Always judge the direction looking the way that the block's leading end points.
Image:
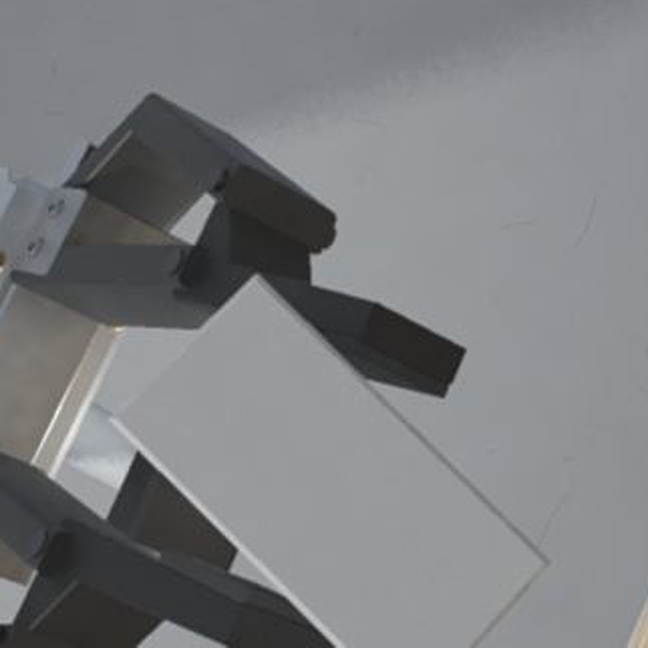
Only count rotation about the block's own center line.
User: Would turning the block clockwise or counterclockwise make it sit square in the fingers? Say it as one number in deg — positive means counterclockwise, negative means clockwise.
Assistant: -21
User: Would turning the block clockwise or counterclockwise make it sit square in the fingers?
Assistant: clockwise
